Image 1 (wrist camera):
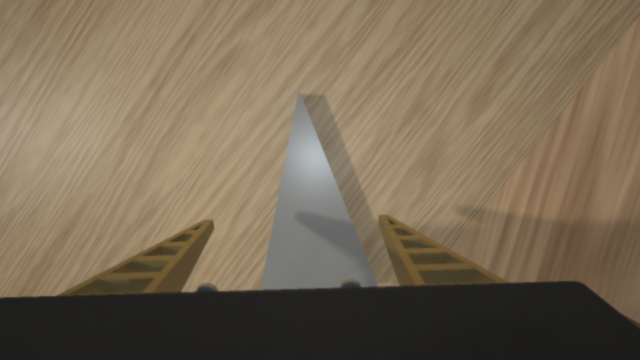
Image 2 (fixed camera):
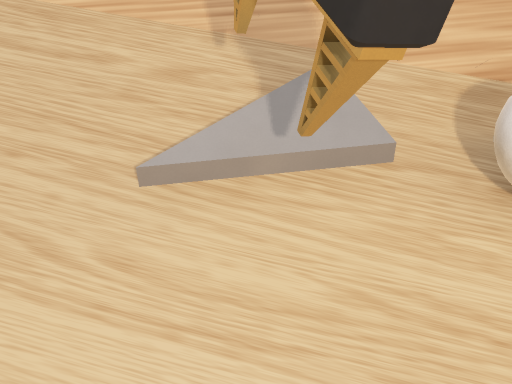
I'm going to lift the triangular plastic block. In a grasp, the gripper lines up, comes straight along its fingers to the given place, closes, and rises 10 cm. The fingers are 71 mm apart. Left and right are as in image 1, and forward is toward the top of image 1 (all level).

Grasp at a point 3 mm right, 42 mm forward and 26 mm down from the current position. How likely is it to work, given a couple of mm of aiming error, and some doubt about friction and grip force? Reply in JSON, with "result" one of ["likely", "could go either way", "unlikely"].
{"result": "unlikely"}
